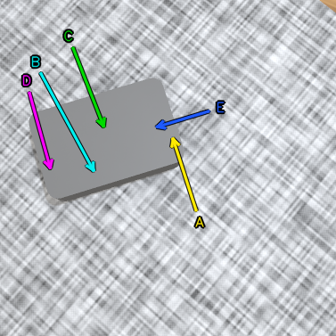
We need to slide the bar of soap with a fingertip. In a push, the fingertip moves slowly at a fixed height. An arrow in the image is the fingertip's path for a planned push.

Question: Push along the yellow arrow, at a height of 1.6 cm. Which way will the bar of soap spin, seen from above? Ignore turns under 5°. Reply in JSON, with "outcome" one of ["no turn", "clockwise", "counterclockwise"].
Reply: {"outcome": "counterclockwise"}
